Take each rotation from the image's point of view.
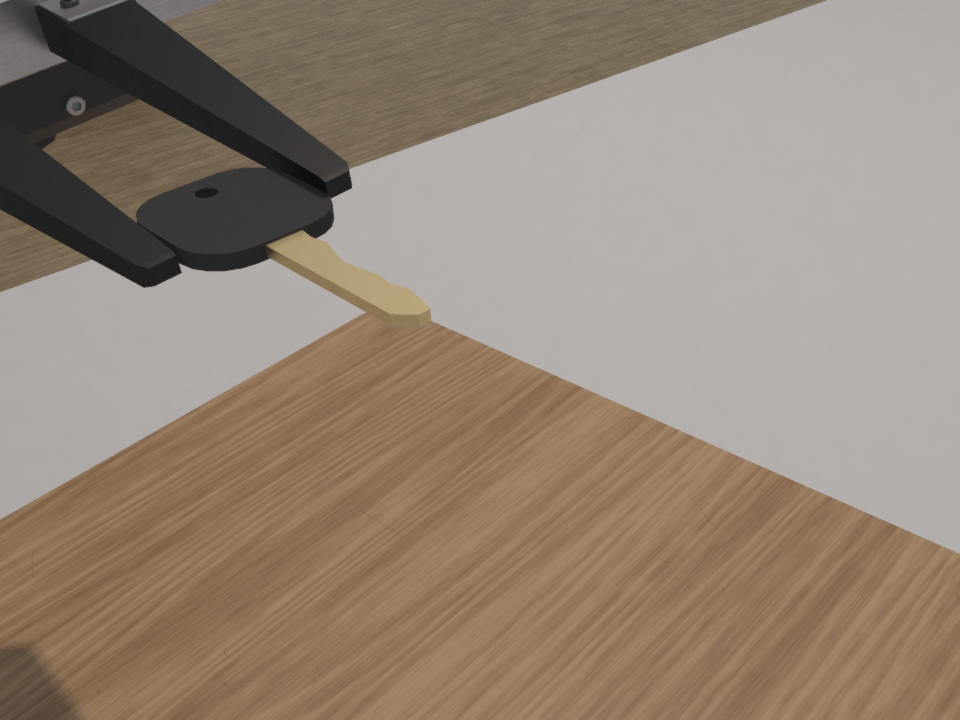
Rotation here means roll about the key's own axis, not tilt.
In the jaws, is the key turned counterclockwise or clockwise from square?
clockwise
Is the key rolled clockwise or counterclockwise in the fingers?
clockwise
